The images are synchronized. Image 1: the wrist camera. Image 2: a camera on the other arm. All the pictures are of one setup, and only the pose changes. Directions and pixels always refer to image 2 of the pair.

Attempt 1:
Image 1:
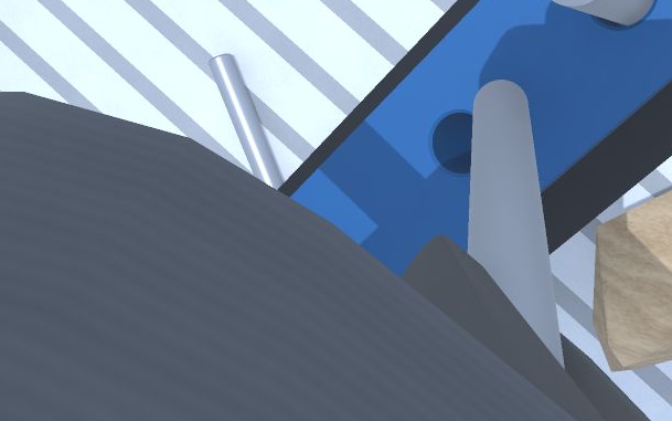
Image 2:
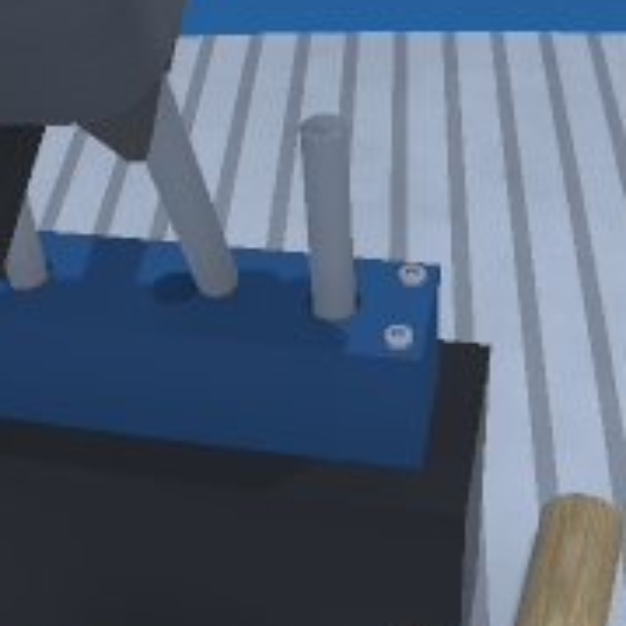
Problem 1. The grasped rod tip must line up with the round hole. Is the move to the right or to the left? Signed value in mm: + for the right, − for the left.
-9.9
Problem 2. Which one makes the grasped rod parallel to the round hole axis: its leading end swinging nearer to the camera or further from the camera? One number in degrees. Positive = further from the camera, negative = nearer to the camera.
-20
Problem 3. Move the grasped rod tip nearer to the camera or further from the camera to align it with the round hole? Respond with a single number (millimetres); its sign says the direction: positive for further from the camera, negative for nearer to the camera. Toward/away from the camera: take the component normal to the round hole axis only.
4.6
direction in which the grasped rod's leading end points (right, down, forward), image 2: [0.05, 0.44, 0.90]

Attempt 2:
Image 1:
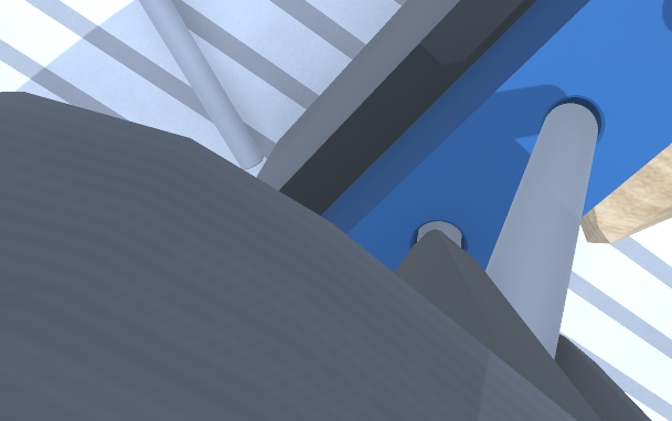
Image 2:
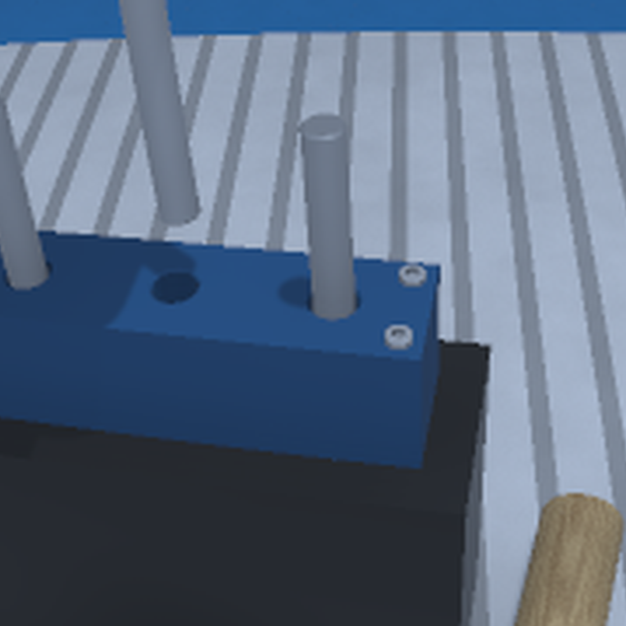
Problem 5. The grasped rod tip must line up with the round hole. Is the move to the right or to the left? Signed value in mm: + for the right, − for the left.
-3.9
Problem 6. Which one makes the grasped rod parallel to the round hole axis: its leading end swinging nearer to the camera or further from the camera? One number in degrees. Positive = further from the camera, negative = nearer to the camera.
10
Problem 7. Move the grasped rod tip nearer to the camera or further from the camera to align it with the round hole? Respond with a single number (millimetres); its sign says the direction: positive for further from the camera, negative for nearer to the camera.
-4.0
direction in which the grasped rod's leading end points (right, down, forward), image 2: [0.08, 0.84, 0.54]

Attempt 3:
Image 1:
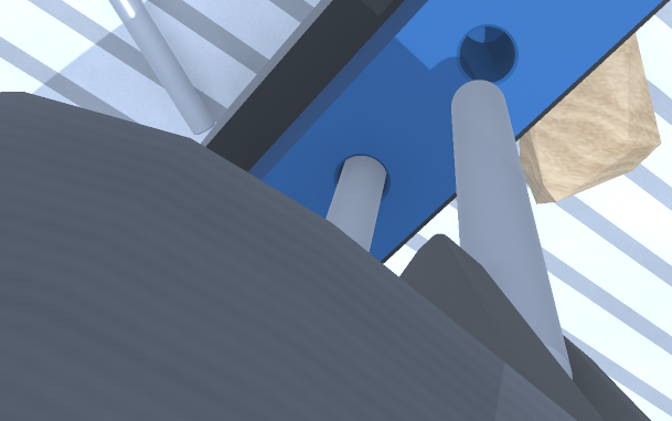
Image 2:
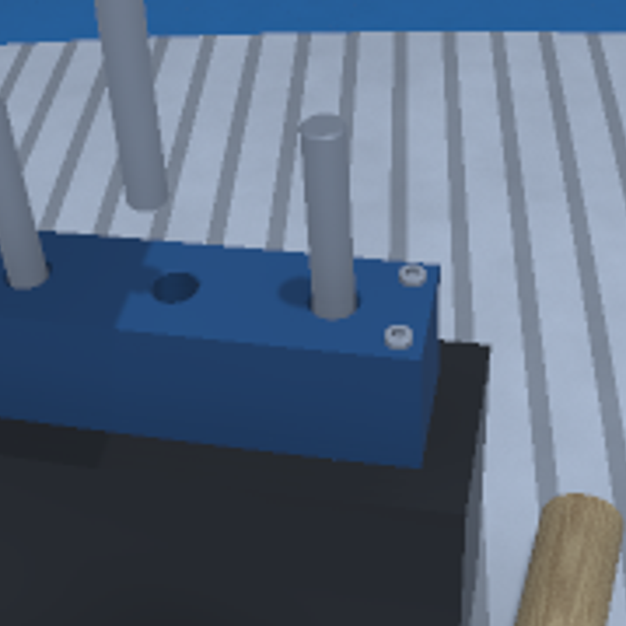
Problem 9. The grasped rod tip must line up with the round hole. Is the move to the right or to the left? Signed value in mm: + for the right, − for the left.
2.5
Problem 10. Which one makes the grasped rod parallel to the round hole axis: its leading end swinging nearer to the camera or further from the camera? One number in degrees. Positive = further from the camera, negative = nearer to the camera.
-2
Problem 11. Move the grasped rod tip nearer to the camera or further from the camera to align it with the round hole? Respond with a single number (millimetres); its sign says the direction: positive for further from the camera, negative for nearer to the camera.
-1.1
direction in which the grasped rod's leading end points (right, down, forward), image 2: [-0.02, 0.71, 0.70]

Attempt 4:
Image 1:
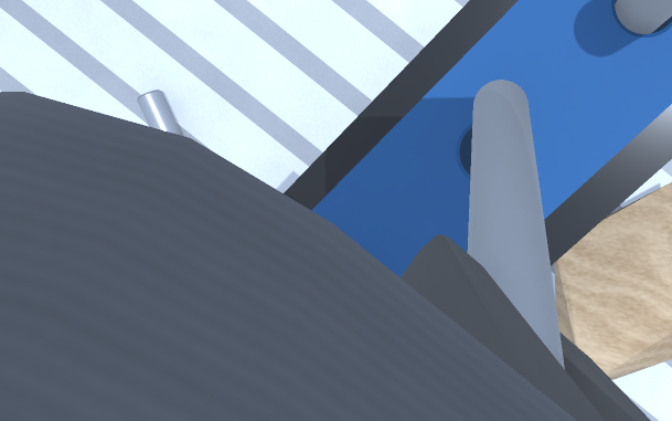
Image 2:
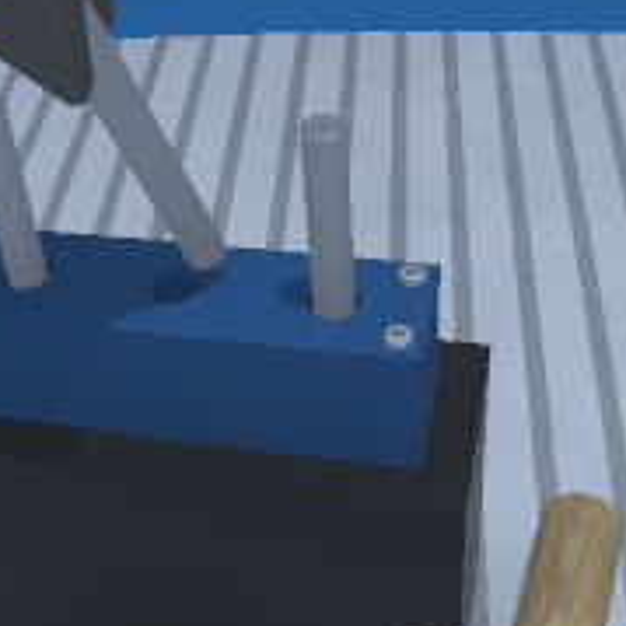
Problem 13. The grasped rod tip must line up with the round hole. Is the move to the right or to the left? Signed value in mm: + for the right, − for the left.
-8.5
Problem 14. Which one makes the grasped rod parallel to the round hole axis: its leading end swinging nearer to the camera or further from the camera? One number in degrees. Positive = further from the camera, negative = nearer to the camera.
-13
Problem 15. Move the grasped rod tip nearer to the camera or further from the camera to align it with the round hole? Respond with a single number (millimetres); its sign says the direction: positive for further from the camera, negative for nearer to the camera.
-1.0
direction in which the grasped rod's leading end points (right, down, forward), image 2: [0.20, 0.51, 0.83]
